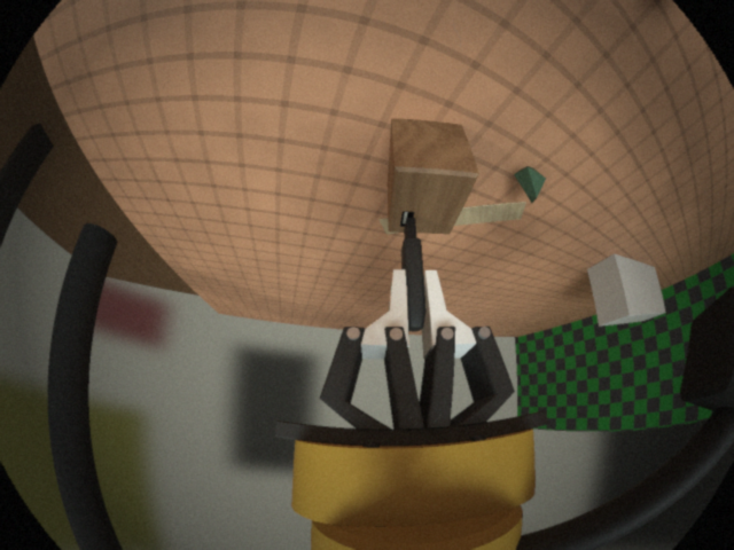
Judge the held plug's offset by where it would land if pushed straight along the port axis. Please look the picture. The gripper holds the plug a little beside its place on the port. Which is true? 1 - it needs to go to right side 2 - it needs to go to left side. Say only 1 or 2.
2

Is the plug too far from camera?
Yes

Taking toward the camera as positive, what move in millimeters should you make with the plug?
2.6 mm

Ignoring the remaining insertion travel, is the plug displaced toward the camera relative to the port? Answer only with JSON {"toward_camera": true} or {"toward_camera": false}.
{"toward_camera": false}
